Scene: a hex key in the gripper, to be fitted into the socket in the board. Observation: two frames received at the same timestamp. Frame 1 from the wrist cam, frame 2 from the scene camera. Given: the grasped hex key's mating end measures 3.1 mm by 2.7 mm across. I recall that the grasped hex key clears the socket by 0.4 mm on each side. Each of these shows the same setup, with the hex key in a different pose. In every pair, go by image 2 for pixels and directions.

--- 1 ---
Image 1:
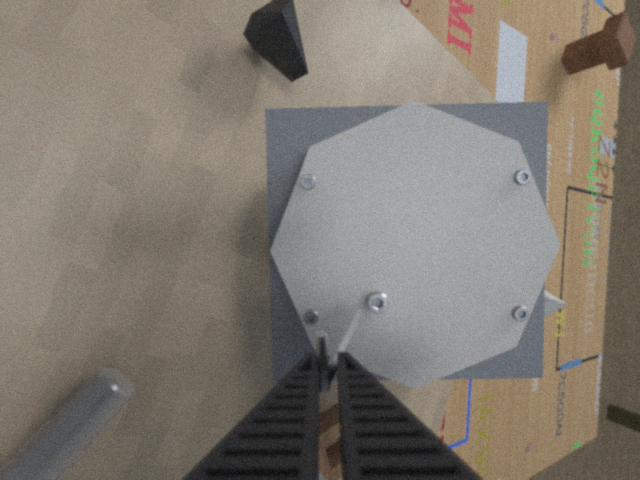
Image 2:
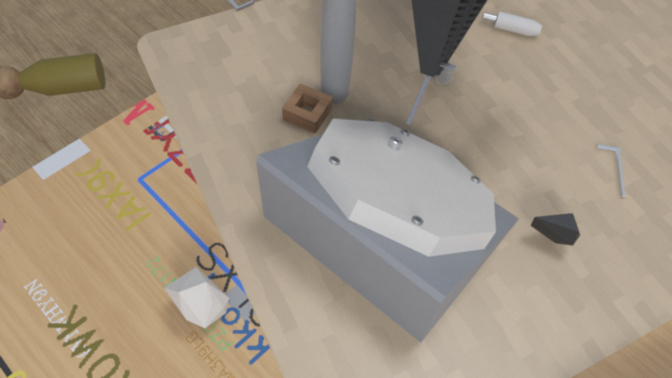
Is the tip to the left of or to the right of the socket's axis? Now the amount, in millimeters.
Right, 1.6 mm
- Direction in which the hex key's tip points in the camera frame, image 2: [-0.38, 0.92, 0.14]

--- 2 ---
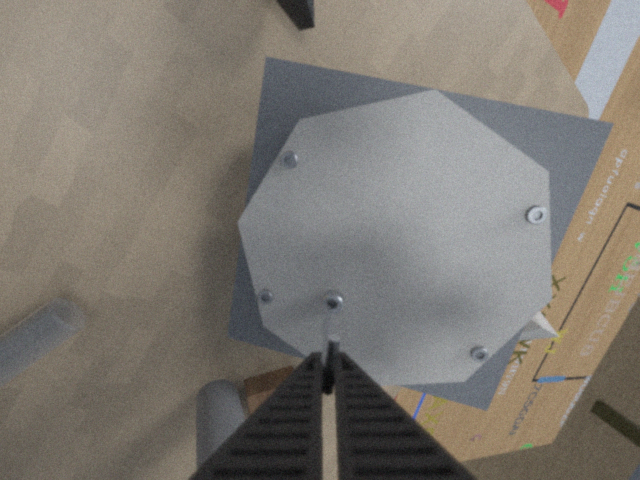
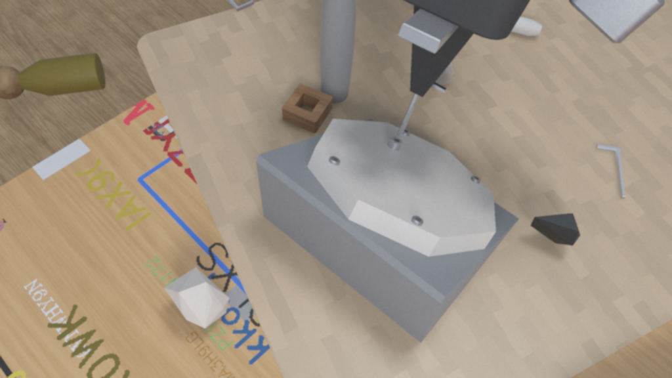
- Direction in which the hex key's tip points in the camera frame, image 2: [-0.29, 0.73, 0.61]

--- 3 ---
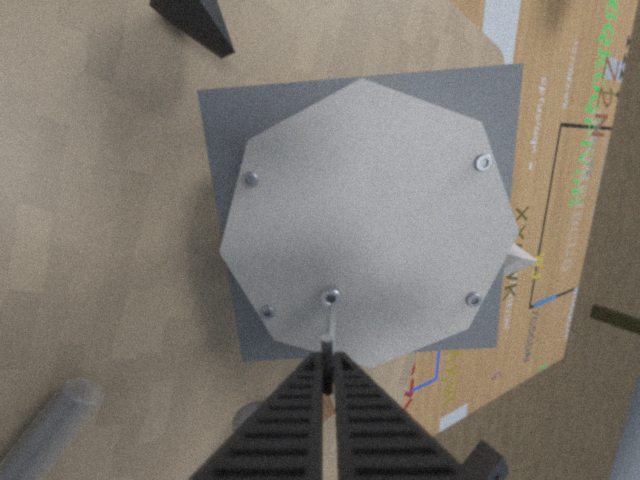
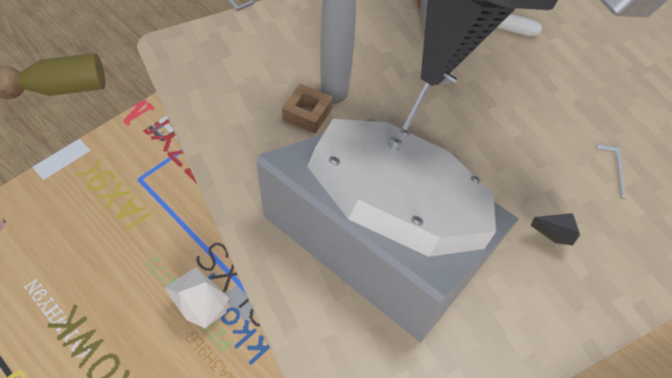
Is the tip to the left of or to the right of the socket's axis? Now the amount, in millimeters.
Right, 1.1 mm
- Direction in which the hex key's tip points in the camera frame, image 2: [-0.39, 0.80, 0.46]

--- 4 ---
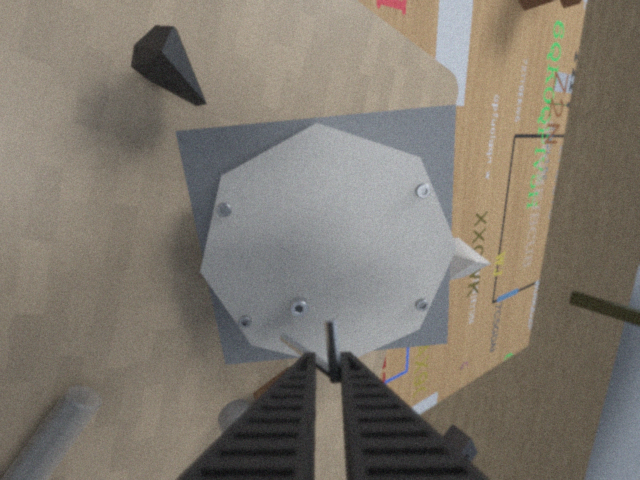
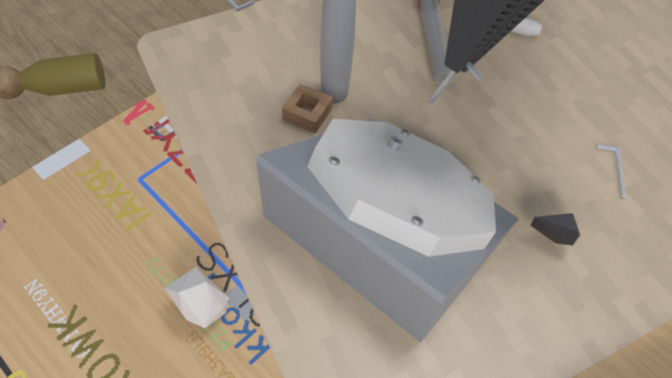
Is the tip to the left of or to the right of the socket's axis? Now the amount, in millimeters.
Right, 7.0 mm
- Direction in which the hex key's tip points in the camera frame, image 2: [-0.30, 0.42, 0.86]

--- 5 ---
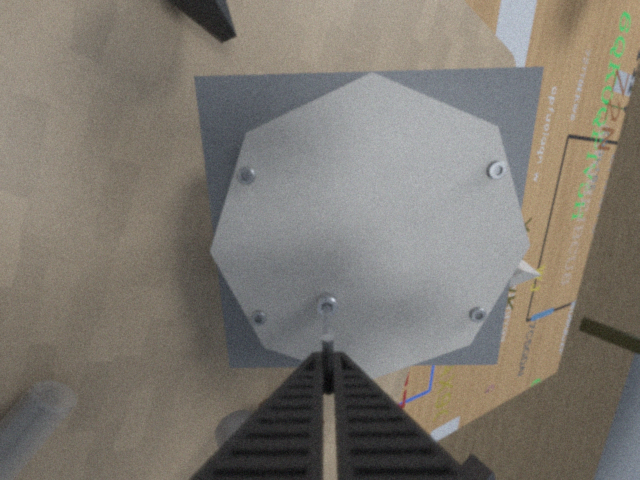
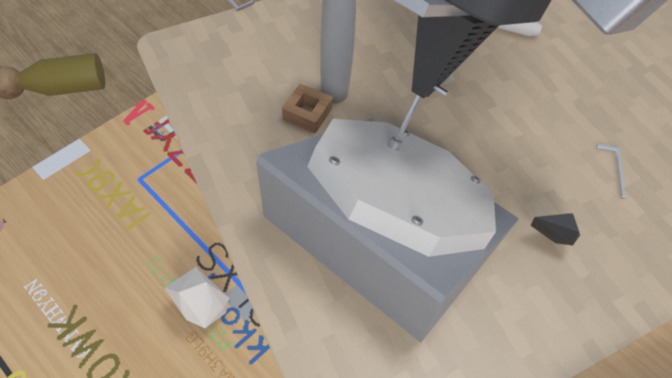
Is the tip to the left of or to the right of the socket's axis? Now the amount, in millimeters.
0.0 mm
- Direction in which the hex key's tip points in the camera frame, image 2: [-0.37, 0.78, 0.50]

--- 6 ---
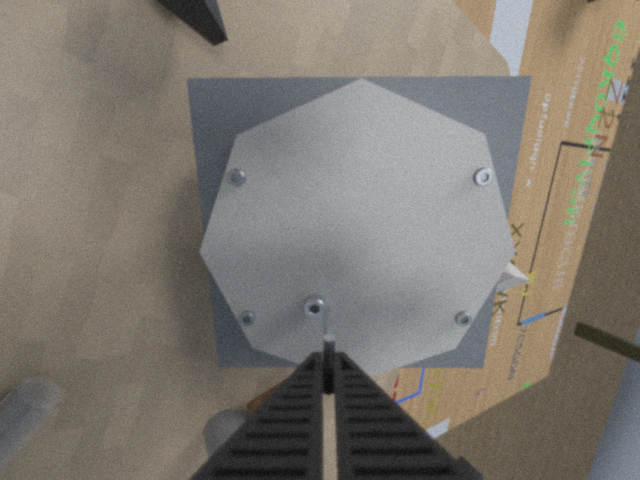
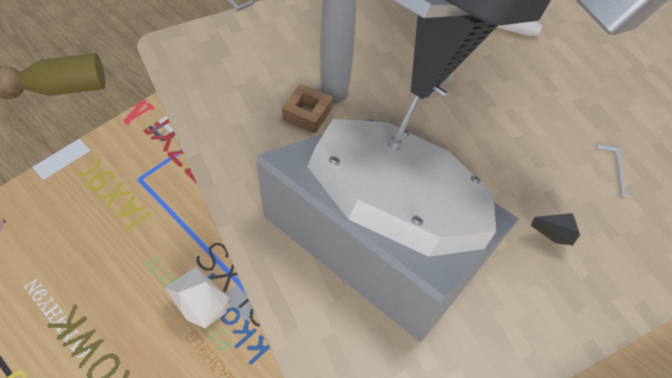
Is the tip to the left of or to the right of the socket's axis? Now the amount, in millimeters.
Left, 0.3 mm
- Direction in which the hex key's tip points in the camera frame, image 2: [-0.37, 0.78, 0.50]
